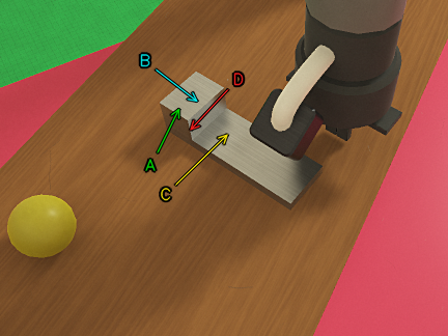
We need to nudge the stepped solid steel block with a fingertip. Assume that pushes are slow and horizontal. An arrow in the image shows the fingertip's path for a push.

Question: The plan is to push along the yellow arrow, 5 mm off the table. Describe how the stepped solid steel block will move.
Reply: It slides along with almost no turn.
